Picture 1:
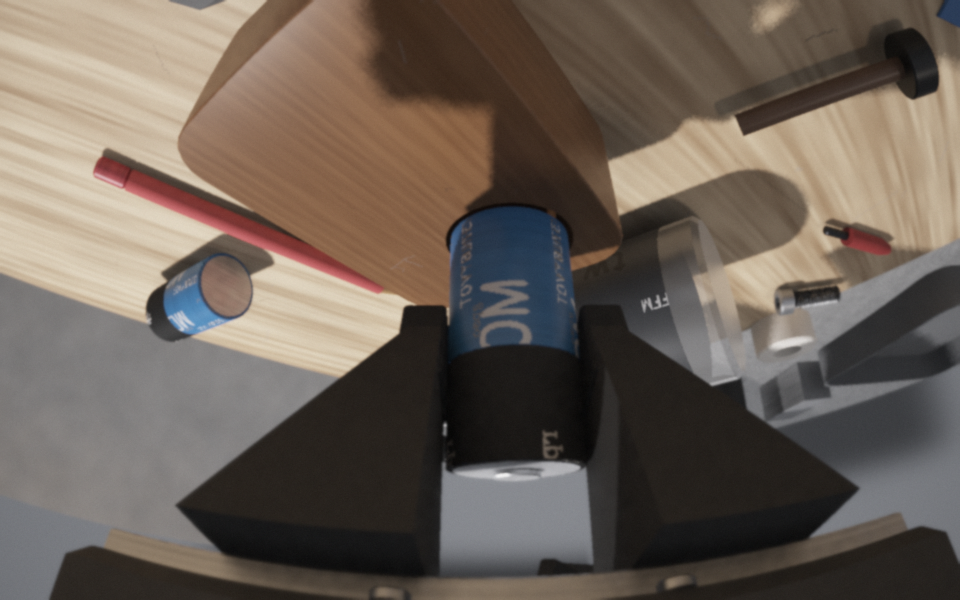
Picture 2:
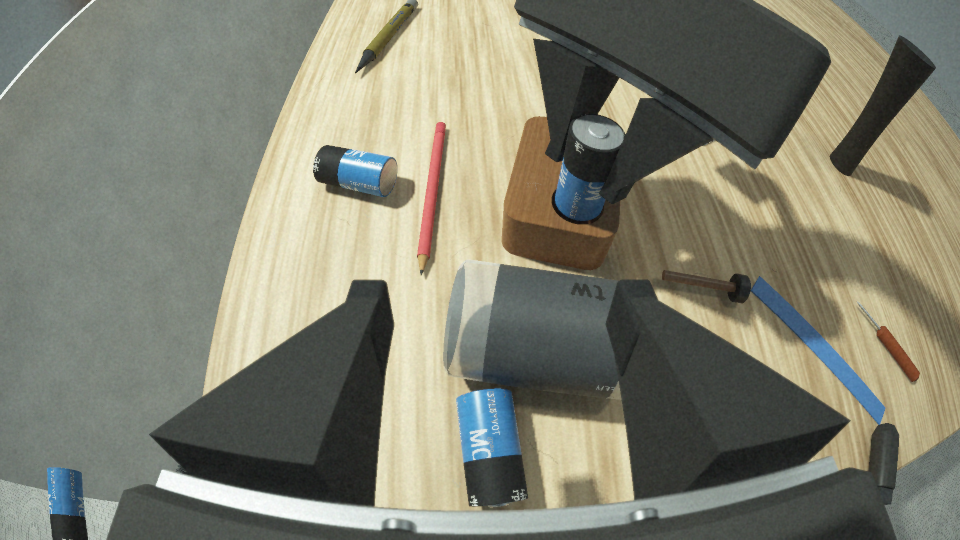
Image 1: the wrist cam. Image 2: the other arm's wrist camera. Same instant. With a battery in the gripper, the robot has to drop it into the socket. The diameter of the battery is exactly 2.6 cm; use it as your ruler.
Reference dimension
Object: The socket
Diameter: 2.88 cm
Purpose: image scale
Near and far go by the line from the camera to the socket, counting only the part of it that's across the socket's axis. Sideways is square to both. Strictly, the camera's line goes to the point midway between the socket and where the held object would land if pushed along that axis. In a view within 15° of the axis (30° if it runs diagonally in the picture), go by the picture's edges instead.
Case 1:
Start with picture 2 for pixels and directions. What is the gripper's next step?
It's lined up and straight, so slide it straight in.
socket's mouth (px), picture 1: (509, 242)
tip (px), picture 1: (509, 241)
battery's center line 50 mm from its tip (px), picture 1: (516, 471)
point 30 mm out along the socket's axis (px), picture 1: (513, 369)
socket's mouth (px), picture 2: (578, 202)
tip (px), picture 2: (578, 201)
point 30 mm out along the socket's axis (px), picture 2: (588, 163)
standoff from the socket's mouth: 0.2 mm
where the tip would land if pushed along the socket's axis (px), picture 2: (578, 201)
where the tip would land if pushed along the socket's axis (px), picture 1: (509, 240)
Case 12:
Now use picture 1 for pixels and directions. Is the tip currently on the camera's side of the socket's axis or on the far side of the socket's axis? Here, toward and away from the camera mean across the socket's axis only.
camera's side
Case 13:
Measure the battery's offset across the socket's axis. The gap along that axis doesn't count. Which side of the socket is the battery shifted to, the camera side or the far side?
The camera side, 0.8 mm.
